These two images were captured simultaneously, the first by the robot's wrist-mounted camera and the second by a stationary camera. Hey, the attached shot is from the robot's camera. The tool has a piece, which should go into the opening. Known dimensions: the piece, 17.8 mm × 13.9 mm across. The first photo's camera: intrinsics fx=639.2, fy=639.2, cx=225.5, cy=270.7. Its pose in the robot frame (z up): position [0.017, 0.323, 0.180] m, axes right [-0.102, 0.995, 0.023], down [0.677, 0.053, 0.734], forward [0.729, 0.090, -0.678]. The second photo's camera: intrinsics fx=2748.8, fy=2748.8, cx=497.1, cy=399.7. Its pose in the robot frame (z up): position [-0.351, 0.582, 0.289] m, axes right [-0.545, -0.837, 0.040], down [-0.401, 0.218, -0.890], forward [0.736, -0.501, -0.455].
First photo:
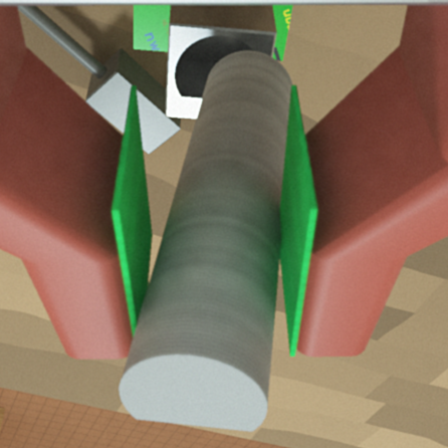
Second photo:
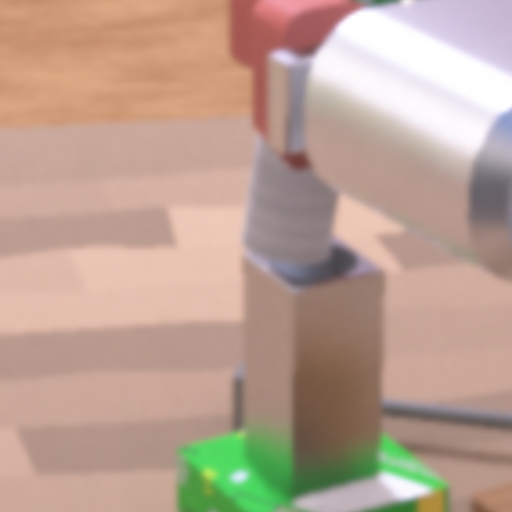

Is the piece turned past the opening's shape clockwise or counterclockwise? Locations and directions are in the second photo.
counterclockwise
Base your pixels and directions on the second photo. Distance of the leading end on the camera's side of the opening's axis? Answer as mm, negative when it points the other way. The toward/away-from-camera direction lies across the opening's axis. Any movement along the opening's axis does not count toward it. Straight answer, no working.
3
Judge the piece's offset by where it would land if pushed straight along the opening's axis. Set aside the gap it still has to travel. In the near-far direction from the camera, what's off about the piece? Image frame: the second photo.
It's too near the camera.
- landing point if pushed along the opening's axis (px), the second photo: (285, 265)
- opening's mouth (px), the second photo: (313, 260)
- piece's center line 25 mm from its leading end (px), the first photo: (236, 164)
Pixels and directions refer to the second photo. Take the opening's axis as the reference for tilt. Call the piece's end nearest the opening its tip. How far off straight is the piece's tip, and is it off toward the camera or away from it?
2.2°, toward the camera
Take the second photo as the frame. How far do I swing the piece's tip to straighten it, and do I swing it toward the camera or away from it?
2.2°, away from the camera
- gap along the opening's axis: 4 mm
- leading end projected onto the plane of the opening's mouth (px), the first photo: (248, 81)
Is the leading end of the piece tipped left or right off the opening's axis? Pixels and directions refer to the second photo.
left
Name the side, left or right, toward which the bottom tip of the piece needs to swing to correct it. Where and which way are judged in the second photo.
right
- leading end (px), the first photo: (249, 92)
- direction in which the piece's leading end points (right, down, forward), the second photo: [-0.18, 0.90, 0.41]
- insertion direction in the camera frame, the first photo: [-0.02, -0.73, 0.68]
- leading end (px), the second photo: (285, 246)
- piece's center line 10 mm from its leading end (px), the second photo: (293, 199)
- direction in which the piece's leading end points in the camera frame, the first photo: [0.12, -0.69, 0.71]
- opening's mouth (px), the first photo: (218, 77)
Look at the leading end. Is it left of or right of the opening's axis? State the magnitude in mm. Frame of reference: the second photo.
6 mm left
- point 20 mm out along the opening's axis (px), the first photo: (219, 135)
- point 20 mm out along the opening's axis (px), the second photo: (314, 167)
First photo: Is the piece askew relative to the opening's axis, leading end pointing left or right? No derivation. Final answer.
right
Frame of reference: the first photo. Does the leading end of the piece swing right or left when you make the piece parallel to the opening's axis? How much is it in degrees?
7.8° left
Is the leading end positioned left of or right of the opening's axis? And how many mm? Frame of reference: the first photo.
6 mm right
